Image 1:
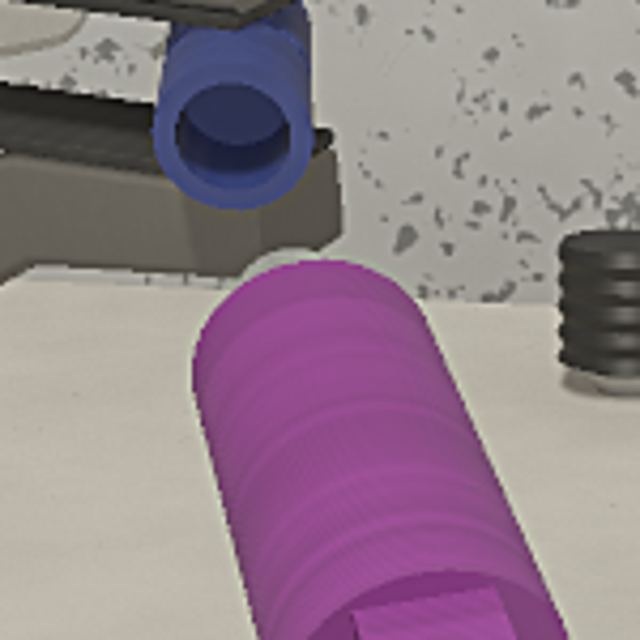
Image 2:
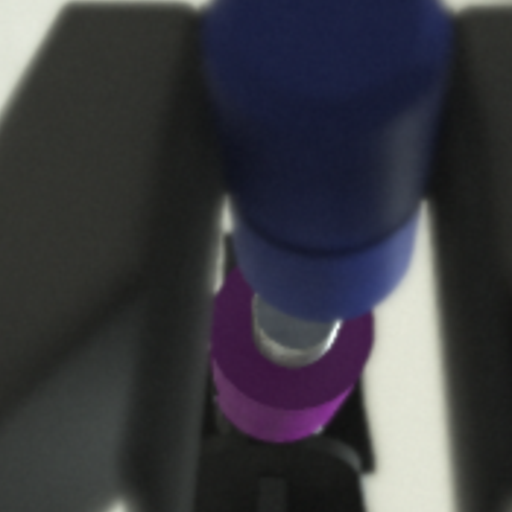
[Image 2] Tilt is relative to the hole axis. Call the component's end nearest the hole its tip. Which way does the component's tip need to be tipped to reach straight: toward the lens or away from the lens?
Away from the lens, by 9°.
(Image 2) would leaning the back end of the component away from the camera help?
no
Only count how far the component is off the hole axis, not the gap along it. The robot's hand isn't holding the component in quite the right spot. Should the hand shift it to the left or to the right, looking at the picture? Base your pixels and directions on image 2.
It should shift it to the right.
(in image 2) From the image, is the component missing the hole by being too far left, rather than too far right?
Yes
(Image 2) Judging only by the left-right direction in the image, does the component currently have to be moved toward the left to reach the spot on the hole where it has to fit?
No
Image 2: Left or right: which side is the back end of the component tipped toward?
Left
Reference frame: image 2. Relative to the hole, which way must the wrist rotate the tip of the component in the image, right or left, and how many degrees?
Left, 3 degrees
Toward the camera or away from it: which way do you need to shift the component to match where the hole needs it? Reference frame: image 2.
Toward
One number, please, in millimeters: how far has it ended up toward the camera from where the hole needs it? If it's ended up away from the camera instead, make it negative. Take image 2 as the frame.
-3 mm
